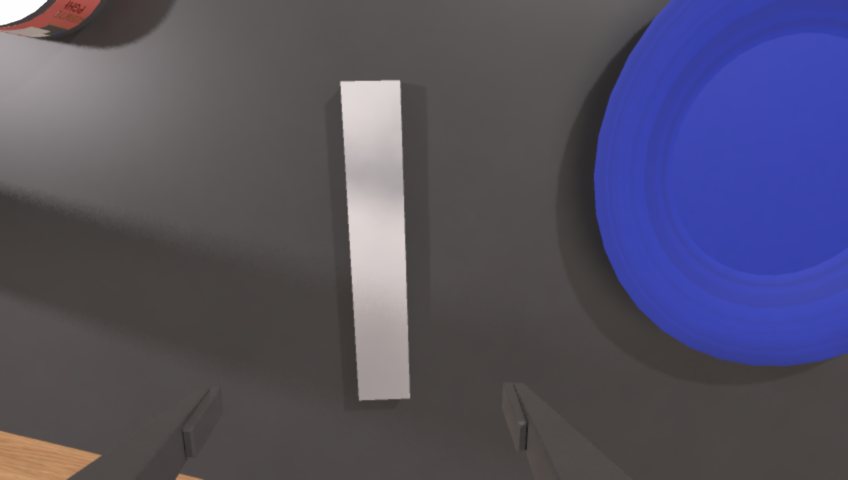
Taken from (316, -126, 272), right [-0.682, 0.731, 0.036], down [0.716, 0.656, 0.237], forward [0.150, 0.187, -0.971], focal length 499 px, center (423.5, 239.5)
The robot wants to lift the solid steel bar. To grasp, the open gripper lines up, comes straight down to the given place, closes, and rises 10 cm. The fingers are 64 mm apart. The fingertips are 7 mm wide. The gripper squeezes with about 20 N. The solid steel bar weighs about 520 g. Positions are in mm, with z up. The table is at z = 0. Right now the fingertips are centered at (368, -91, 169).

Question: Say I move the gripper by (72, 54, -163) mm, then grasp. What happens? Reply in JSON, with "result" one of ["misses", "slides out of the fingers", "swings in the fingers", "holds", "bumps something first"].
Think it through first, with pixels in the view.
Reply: Open fingertips: (319, 384) and (428, 383)
Their height above the table: 6 mm
Way in: clear.
The fingers overlap it by 7 mm from their tips.
Width at the pads: 28 mm
Once gripped, the pads press on it head-on.
Weight: about 520 g
Center of mass: (378, 249), 82 mm horizontally from the middle of where it's gripped
That's more twist than the pads can resist.
Answer: {"result": "swings in the fingers"}
